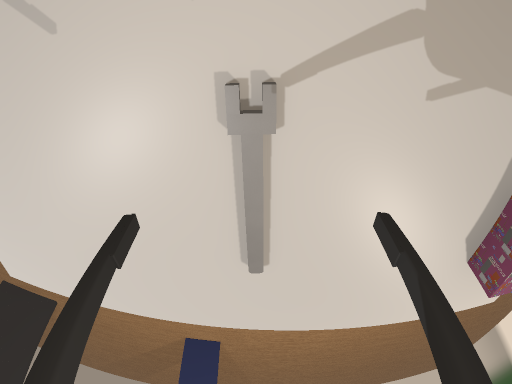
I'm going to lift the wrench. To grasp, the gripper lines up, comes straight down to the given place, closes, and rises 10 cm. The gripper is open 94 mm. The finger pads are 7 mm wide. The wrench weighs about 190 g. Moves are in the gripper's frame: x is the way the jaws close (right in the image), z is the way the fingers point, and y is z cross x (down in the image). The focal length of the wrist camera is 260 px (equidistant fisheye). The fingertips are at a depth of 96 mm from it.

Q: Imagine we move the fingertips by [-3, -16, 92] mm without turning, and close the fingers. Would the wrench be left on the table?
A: No
